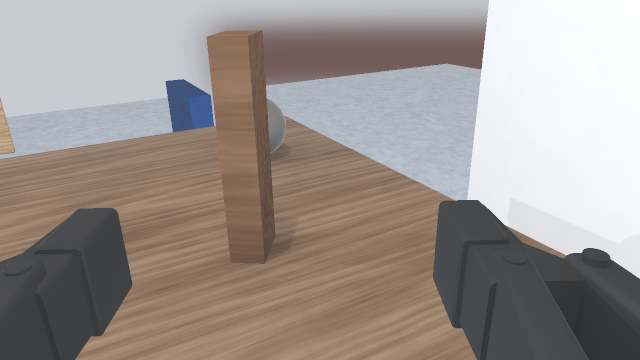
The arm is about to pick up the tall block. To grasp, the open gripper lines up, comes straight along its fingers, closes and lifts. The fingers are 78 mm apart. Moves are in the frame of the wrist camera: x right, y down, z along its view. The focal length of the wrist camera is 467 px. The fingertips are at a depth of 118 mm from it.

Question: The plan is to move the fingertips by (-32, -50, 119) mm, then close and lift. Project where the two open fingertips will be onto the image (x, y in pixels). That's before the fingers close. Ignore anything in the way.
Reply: (159, 115) and (313, 112)

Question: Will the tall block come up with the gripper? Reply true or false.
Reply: false
